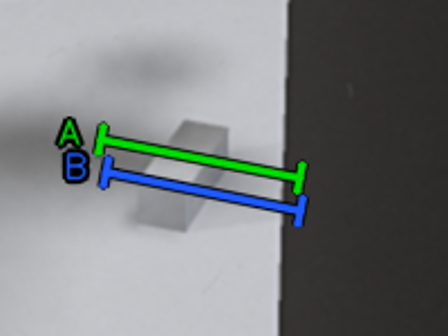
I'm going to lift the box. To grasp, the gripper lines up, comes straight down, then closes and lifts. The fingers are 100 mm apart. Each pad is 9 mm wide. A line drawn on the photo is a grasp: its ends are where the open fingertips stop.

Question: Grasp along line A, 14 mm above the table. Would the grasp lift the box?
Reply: Yes
